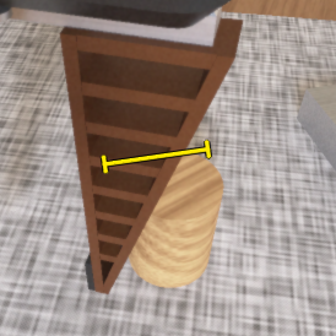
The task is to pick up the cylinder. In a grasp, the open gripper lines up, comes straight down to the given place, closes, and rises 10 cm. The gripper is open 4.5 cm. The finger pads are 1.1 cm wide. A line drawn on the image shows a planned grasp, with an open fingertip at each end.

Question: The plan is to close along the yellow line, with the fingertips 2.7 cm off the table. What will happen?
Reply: The fingers miss it, and close on air.
